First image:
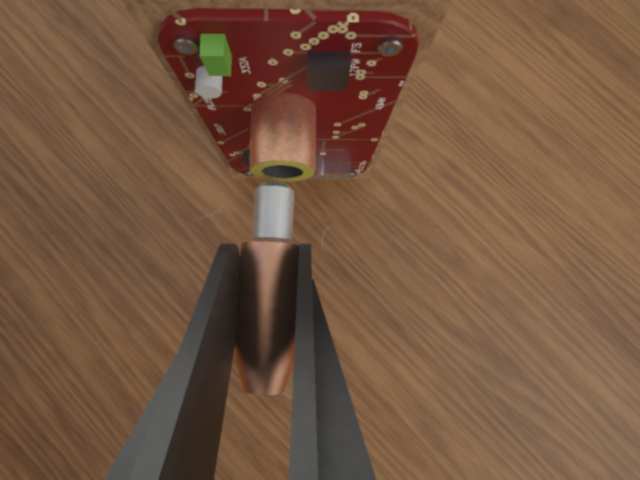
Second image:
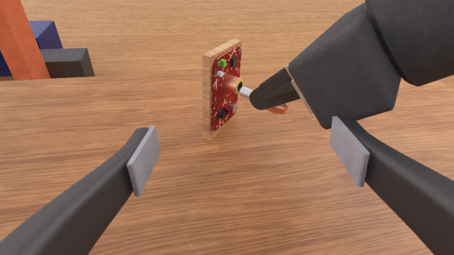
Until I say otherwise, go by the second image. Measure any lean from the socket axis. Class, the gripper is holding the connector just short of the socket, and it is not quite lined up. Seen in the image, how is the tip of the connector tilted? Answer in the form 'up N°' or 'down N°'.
up 2.4°
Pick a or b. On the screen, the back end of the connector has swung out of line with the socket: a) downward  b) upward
a
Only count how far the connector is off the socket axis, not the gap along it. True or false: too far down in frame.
True
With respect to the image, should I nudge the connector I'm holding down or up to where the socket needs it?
up
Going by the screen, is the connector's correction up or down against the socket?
The correction is up on the screen.
